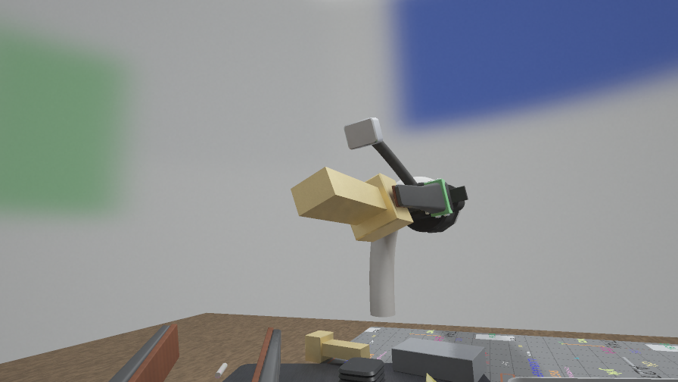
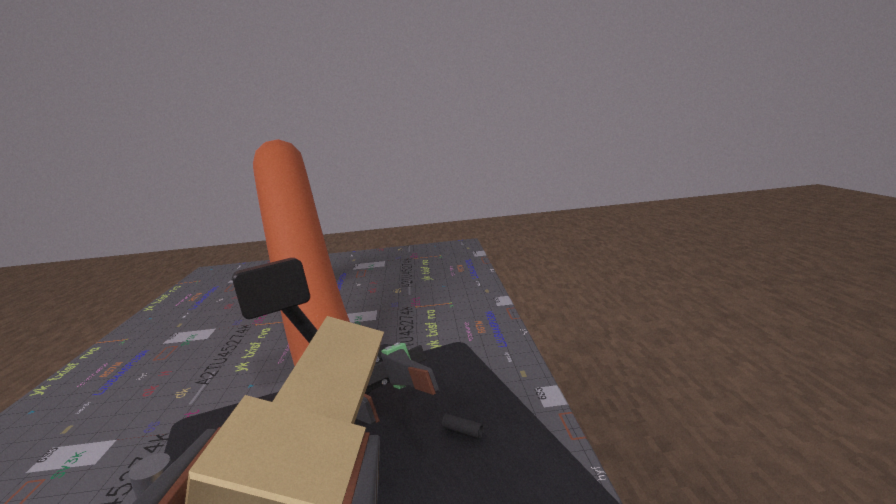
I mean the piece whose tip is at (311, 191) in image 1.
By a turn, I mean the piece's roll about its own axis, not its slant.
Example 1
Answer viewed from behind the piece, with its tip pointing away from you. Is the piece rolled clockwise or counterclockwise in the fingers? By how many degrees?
Clockwise, 13 degrees
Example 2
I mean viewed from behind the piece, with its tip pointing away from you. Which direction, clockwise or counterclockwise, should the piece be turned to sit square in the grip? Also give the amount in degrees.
Counterclockwise, 13 degrees
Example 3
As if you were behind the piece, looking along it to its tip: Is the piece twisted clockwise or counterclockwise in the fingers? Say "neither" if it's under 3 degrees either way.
Clockwise
